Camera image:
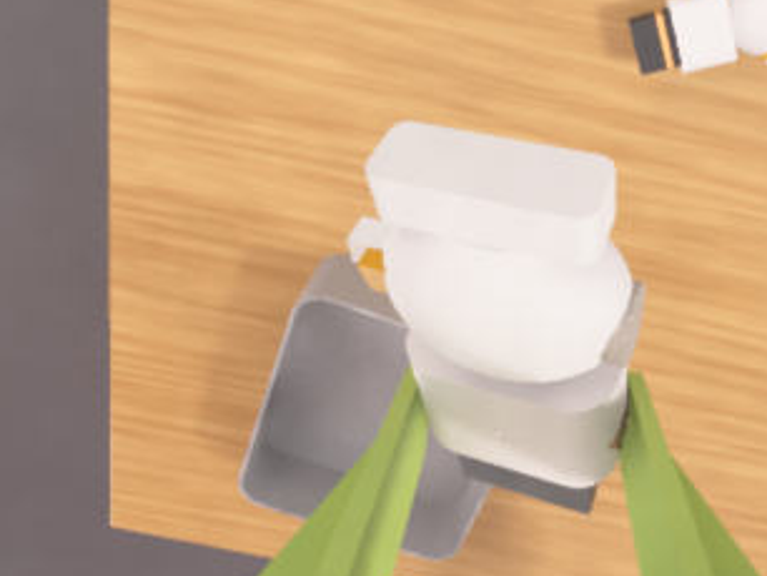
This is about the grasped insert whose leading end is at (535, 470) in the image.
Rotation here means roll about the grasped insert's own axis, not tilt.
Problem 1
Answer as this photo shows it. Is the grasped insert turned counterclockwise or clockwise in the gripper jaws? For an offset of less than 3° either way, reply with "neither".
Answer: clockwise
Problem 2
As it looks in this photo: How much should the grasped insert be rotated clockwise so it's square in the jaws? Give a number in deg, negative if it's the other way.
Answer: -17.7
